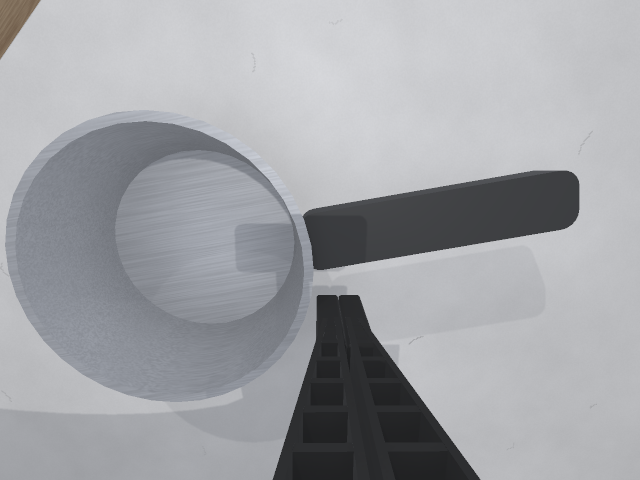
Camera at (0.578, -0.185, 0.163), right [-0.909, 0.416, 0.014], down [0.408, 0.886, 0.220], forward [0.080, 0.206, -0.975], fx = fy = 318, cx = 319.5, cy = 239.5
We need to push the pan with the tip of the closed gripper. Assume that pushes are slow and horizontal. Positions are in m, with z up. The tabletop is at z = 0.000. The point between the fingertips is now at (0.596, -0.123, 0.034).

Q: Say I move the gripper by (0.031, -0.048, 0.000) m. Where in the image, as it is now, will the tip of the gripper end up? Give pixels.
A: (222, 249)

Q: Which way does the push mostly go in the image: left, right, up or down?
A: left

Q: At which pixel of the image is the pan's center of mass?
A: (210, 247)

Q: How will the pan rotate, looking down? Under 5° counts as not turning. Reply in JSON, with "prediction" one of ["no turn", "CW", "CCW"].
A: {"prediction": "CCW"}

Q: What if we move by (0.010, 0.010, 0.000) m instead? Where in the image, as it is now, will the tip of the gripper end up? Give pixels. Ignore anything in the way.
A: (326, 344)

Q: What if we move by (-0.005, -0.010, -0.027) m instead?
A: (335, 273)

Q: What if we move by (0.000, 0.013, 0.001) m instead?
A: (349, 342)

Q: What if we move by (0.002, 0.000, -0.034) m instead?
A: (329, 289)
